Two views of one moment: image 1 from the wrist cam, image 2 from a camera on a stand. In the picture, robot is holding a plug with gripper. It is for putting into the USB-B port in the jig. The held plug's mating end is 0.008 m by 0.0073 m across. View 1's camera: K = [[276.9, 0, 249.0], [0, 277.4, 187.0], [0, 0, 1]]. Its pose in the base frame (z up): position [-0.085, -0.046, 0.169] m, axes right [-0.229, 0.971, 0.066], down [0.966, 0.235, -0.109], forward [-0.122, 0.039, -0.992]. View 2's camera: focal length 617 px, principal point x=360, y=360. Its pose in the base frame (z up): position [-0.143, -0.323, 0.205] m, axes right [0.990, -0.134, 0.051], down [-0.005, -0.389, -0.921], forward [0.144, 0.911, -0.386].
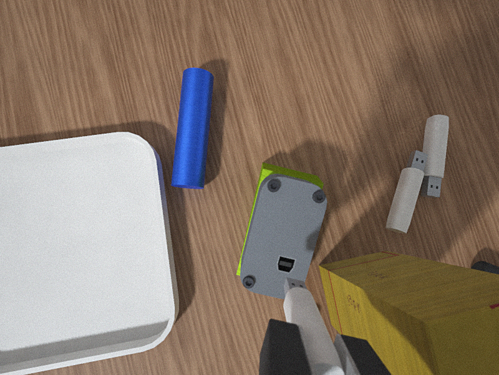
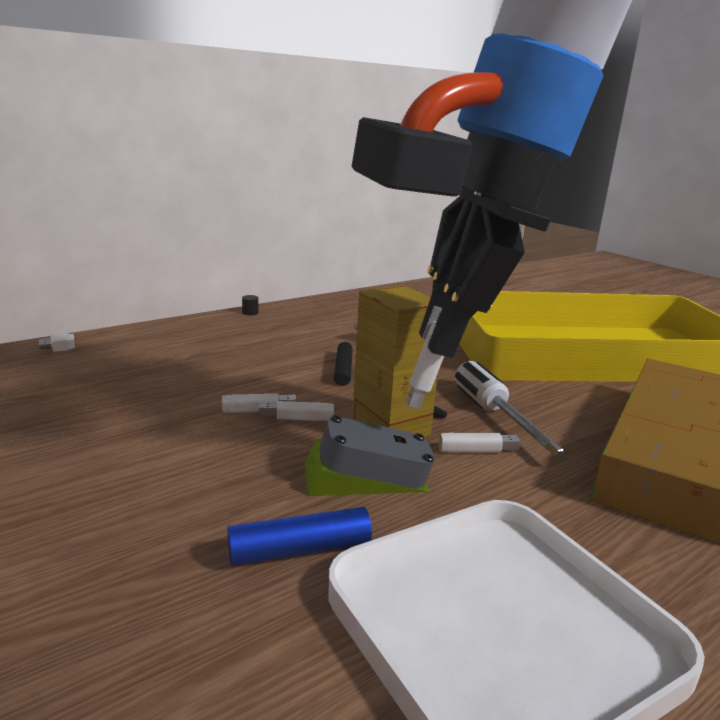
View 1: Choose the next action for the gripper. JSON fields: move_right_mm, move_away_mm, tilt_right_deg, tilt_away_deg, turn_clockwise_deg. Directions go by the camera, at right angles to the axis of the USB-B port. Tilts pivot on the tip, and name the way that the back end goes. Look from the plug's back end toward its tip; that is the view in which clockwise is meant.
{"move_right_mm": -0.1, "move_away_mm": 0.0, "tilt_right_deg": 0, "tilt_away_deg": 0, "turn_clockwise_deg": 0}
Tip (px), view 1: x=292, y=286
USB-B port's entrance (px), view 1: x=285, y=264
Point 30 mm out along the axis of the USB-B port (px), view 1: x=295, y=294
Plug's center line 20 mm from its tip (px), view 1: x=301, y=313
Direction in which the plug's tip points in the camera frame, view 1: [-0.01, -0.14, 0.99]
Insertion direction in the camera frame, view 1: [-0.01, -0.14, 0.99]
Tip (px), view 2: x=412, y=405
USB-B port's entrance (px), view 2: x=400, y=439
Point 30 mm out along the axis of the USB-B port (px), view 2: x=416, y=395
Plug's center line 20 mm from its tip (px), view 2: x=424, y=374
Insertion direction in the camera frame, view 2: [-0.30, 0.89, 0.34]
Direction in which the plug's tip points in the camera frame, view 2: [-0.30, 0.89, 0.34]
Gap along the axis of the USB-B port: 23.2 mm
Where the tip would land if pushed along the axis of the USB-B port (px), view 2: x=399, y=439
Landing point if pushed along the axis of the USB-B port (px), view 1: x=285, y=264
